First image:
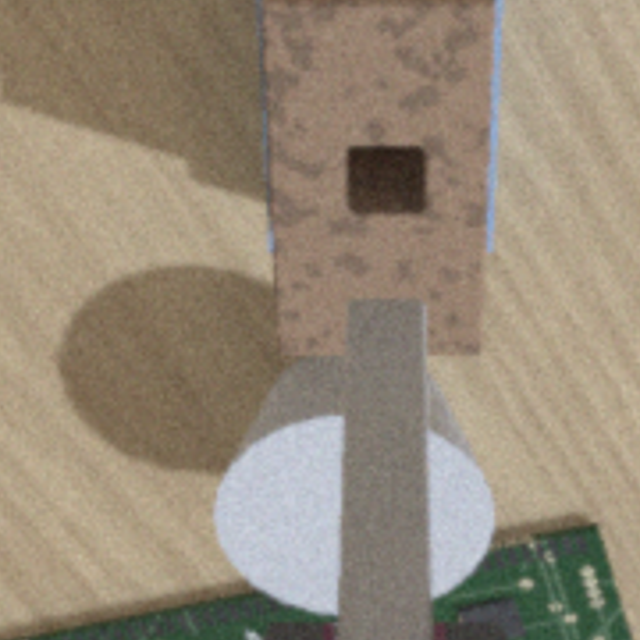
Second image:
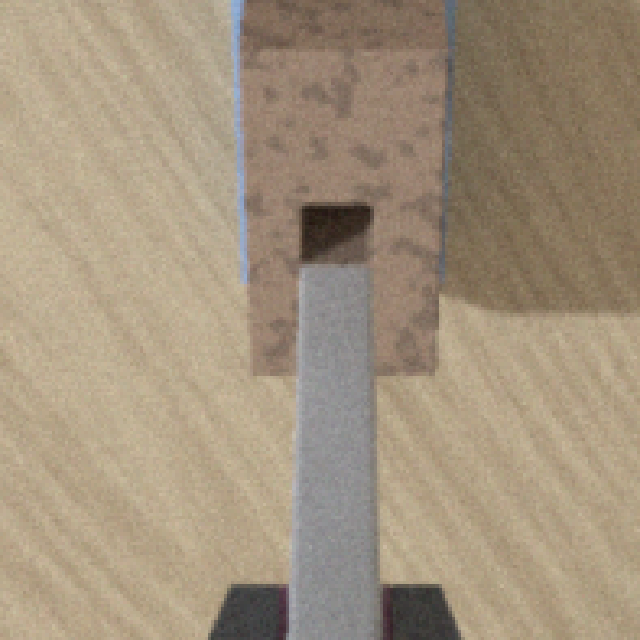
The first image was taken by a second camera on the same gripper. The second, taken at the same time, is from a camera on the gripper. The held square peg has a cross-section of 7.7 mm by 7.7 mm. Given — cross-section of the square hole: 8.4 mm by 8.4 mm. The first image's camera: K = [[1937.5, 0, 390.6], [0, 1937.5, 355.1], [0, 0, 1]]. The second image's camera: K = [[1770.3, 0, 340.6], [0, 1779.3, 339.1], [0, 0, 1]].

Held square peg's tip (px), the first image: (386, 330)
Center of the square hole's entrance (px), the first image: (385, 181)
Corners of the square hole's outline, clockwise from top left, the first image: (344, 147), (426, 147), (425, 214), (345, 214)
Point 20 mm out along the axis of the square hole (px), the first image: (385, 300)
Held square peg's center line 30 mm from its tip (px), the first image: (385, 550)
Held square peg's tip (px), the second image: (336, 296)
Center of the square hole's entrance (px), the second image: (337, 235)
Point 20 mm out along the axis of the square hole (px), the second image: (337, 340)
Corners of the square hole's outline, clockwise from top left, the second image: (300, 204), (374, 204), (373, 265), (301, 265)
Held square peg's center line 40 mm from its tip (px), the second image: (335, 564)
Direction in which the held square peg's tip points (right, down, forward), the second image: [0.00, -0.60, 0.80]
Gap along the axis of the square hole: 1.85 cm
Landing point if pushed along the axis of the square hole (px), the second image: (336, 200)
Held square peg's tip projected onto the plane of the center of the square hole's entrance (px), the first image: (386, 218)
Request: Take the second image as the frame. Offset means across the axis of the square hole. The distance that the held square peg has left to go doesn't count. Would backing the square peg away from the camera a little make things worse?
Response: No
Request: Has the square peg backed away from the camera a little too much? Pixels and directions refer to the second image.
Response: No
